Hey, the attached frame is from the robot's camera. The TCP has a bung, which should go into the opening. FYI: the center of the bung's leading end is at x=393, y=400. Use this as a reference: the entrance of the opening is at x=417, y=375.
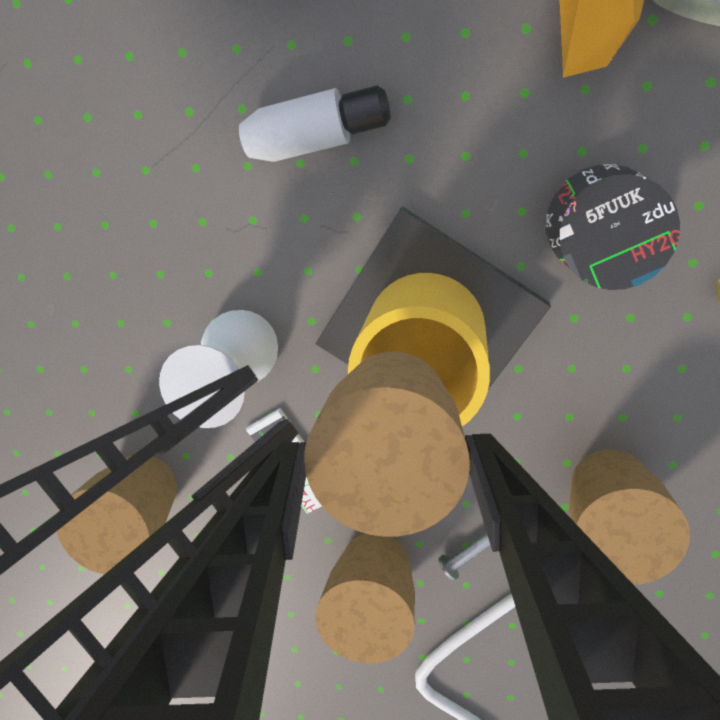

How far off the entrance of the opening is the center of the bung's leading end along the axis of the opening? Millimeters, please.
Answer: 18 mm

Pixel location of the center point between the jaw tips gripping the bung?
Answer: x=385, y=451

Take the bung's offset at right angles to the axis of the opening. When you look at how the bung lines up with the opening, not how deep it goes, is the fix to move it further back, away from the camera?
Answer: No

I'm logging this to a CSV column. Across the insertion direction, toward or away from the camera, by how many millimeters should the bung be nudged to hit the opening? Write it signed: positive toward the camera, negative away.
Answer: 1

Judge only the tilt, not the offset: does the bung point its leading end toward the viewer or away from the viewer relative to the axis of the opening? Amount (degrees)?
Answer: Away, 0.7°

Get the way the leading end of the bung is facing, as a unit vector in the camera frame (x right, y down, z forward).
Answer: [0.09, -0.32, 0.94]

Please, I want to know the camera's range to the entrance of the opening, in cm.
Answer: 19.4 cm

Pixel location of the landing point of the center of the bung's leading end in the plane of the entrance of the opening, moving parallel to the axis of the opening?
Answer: x=399, y=375

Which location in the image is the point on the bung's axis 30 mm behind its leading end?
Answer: x=387, y=453

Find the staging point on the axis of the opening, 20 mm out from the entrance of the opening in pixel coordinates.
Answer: x=413, y=402

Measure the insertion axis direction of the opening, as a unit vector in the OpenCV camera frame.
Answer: [0.14, -0.32, 0.94]

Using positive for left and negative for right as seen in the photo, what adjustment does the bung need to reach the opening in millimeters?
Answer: -5 mm

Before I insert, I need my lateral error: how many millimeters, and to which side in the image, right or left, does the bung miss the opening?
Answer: 5 mm, left
